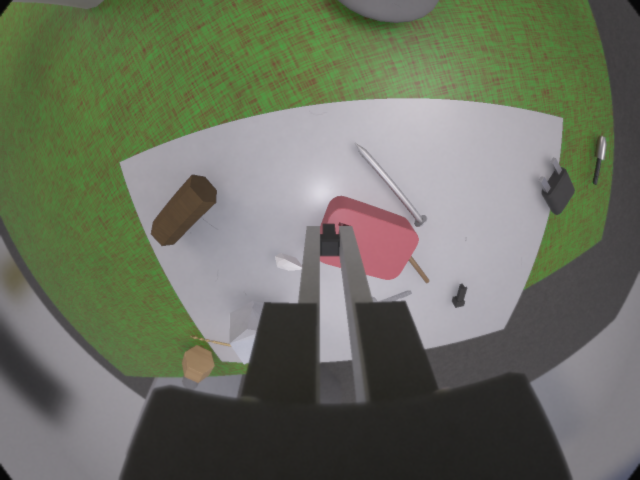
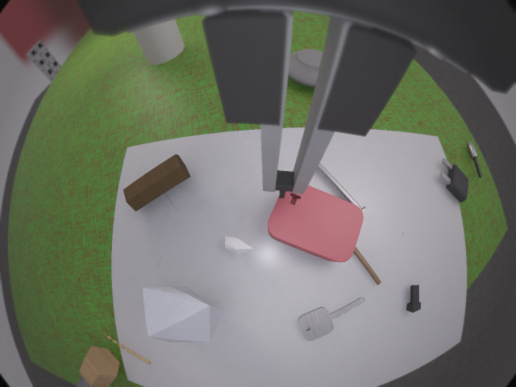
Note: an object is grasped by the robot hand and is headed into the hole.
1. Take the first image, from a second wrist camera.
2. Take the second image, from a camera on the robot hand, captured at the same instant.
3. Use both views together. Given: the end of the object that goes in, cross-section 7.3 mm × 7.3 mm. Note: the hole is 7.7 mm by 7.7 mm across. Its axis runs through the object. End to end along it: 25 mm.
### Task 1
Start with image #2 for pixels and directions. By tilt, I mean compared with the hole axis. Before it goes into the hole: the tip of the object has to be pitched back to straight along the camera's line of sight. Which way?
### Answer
Away from the lens
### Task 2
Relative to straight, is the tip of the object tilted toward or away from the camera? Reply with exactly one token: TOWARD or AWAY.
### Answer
TOWARD
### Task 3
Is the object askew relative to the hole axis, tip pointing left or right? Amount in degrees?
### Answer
0 degrees
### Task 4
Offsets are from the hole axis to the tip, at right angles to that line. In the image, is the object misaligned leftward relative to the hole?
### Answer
Yes
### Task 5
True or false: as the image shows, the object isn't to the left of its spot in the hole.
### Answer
False
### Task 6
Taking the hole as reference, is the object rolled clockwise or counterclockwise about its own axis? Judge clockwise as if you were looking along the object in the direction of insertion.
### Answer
counterclockwise
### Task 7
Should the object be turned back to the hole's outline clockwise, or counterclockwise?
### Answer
clockwise
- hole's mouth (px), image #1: [342, 229]
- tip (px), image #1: [328, 228]
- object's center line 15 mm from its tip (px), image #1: [329, 240]
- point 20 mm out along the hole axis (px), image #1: [345, 245]
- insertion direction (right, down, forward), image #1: [0.02, -0.50, 0.86]
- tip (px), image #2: [281, 193]
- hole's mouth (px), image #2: [294, 199]
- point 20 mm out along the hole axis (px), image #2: [298, 190]
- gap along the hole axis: 4.1 mm
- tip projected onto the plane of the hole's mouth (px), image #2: [281, 195]
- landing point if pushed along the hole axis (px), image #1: [328, 225]
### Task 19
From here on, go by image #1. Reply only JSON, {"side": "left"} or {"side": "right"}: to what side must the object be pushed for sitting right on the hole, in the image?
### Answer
{"side": "right"}
